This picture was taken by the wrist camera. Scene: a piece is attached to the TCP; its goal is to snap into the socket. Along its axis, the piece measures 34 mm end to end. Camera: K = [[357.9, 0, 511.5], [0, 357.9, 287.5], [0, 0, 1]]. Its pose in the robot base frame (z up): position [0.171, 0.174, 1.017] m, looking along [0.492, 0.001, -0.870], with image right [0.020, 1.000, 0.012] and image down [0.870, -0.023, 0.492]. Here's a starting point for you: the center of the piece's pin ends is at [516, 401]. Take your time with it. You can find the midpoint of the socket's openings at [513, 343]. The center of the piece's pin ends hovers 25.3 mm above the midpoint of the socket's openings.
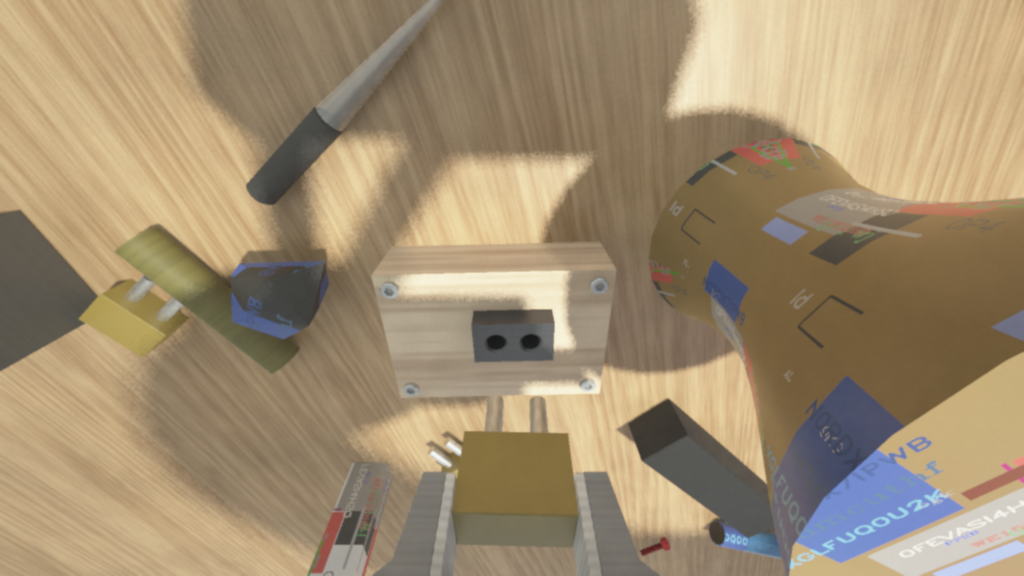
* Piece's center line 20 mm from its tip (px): [515, 467]
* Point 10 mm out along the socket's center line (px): [514, 362]
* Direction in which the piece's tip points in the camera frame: [0.02, -0.52, 0.86]
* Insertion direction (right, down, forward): [-0.01, -0.49, 0.87]
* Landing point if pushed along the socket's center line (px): [515, 345]
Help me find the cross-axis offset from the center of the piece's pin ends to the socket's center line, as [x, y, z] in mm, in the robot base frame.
[-0.8, -0.5, 0.0]
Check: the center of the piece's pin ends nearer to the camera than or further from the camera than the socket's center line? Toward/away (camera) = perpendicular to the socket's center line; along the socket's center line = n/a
Further
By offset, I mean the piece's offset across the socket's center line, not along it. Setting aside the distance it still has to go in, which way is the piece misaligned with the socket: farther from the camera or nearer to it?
Farther
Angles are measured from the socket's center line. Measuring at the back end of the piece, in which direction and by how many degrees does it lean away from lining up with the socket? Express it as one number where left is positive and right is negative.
+2°
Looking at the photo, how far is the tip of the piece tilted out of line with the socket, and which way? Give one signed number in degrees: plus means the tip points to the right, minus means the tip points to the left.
2°
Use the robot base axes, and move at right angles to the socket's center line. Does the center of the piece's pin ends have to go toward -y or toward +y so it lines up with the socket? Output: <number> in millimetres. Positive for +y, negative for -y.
-0.5
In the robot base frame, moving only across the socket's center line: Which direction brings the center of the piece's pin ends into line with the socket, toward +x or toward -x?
-x
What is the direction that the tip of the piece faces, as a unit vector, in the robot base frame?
[-0.03, 0.04, -1.00]
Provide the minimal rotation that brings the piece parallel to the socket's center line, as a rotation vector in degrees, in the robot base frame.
[-2, -2, 0]
